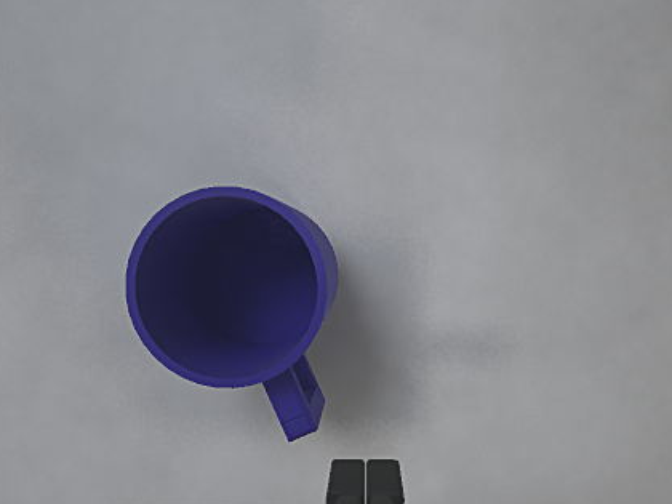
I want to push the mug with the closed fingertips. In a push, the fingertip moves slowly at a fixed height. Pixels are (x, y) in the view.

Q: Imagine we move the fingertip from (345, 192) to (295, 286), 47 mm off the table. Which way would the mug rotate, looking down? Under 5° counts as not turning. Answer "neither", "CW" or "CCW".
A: CW
